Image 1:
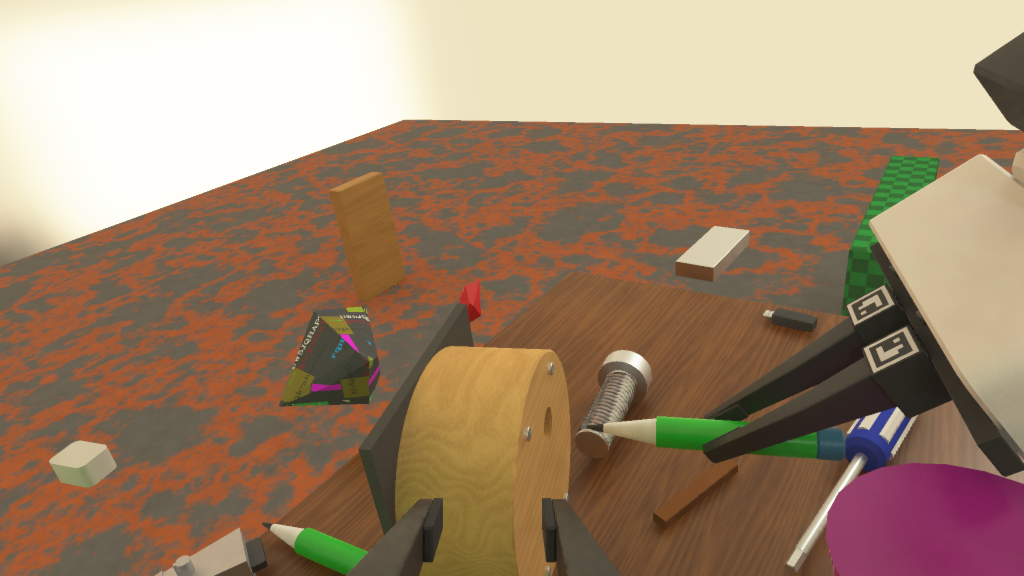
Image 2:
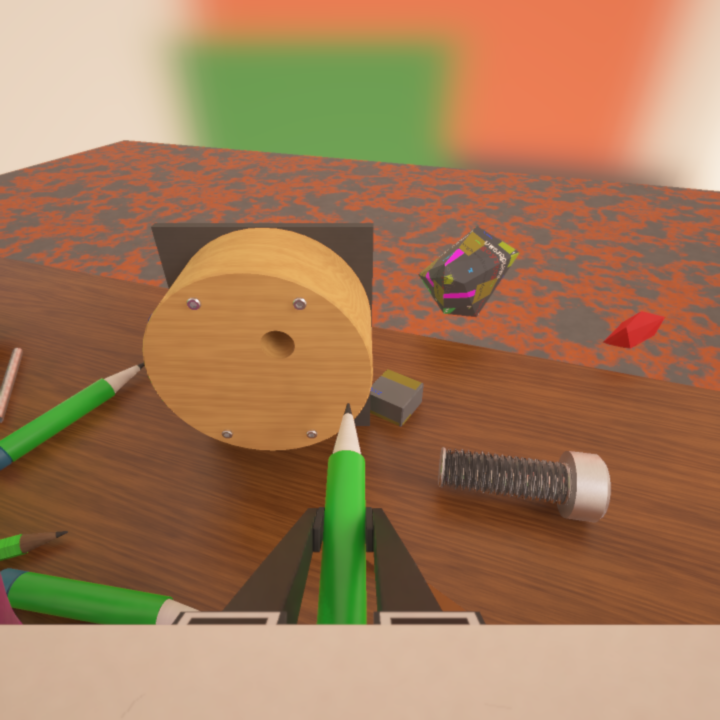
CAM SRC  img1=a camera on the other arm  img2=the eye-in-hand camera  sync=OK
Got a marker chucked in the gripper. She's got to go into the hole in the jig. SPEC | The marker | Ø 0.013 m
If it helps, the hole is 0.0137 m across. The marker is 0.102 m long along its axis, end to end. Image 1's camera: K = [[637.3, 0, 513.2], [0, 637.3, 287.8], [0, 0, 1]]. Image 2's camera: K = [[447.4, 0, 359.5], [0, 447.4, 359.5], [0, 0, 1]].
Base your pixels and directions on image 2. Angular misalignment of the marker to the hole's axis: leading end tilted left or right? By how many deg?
0 deg
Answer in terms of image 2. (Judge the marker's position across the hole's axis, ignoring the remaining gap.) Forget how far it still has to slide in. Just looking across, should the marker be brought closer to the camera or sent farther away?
closer
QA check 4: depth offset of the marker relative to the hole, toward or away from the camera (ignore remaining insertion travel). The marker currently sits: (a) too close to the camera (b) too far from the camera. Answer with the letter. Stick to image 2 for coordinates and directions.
b
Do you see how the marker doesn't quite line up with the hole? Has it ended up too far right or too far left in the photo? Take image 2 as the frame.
It's ended up too far right.
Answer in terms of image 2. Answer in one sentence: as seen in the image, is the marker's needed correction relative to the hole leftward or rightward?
Its needed correction is leftward.
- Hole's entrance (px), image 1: (548, 424)
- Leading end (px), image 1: (586, 426)
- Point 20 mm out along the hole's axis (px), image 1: (599, 427)
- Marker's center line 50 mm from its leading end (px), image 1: (705, 434)
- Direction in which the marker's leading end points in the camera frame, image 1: [-0.96, -0.01, 0.28]
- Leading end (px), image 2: (348, 404)
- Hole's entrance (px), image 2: (277, 345)
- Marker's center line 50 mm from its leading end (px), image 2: (345, 510)
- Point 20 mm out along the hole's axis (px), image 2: (269, 377)
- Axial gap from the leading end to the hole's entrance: 9.2 mm
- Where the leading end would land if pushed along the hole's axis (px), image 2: (348, 389)
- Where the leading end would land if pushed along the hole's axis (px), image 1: (566, 425)
